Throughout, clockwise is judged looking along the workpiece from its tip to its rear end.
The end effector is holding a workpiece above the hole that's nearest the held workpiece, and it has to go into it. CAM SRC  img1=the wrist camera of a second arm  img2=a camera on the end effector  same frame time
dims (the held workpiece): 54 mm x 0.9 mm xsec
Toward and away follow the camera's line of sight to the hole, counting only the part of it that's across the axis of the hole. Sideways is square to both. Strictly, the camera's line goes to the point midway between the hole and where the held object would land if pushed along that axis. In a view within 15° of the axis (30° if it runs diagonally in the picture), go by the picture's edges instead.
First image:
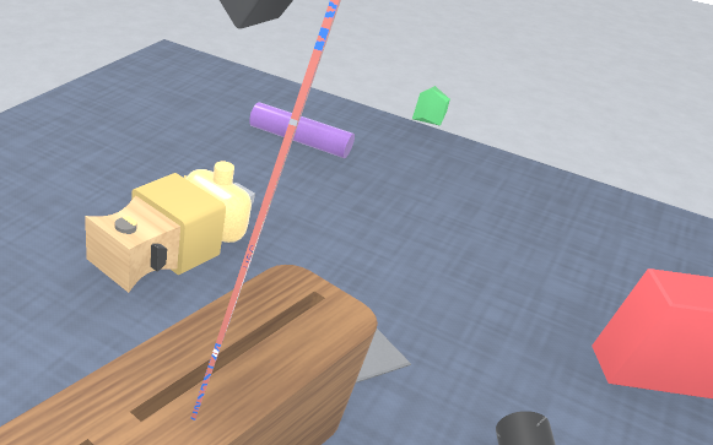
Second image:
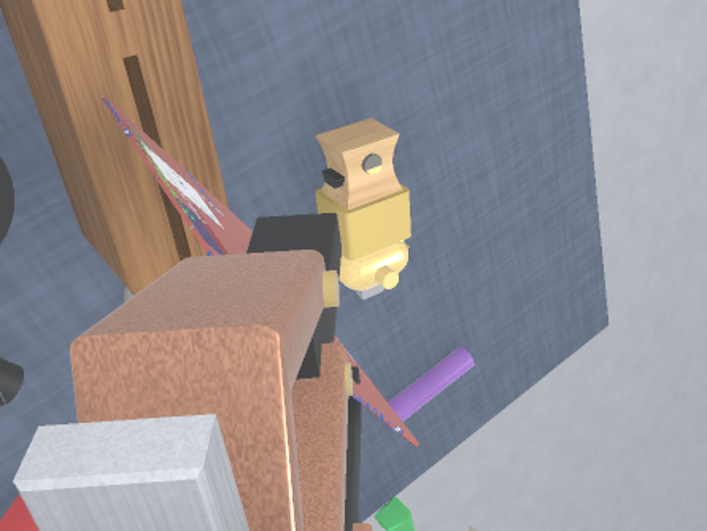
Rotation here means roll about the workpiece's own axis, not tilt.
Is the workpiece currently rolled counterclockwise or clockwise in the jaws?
Clockwise
